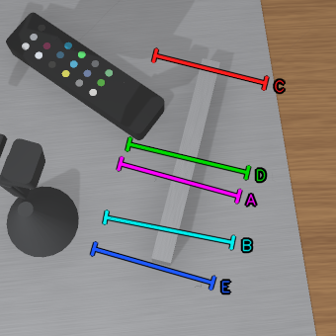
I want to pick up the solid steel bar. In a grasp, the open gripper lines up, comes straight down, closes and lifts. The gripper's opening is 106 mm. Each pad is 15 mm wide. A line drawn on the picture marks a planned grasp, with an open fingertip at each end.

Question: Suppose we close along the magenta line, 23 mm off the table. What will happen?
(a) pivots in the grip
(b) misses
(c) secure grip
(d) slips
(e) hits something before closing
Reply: c
